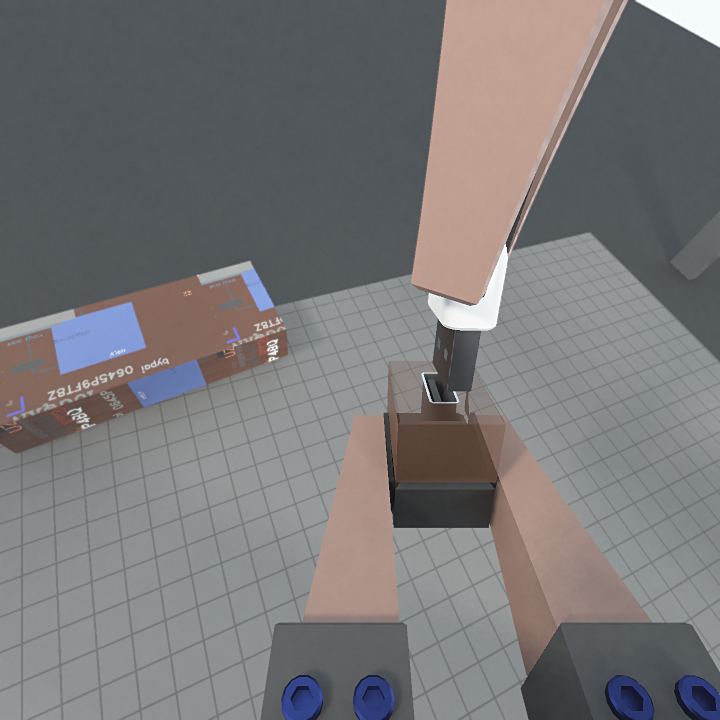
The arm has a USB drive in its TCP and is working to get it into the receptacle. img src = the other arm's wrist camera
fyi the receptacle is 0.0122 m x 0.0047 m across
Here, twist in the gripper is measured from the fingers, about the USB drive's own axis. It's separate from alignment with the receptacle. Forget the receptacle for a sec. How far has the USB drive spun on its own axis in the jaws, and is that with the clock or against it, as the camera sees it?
28 degrees against the clock

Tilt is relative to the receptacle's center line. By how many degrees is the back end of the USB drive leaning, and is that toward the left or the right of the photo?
2°, toward the right.

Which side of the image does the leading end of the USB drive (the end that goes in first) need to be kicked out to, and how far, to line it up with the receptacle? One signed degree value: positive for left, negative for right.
-2°

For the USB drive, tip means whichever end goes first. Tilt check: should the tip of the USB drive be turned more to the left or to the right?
right

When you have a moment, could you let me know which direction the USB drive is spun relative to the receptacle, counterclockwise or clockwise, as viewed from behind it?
Counterclockwise

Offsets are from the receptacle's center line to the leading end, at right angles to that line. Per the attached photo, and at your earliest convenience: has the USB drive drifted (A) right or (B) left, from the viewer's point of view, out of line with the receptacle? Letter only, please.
A

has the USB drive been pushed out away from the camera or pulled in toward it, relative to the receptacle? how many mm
pulled in toward the camera, 3.4 mm

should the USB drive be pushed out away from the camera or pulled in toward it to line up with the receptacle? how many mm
pushed out away from the camera, 3.4 mm
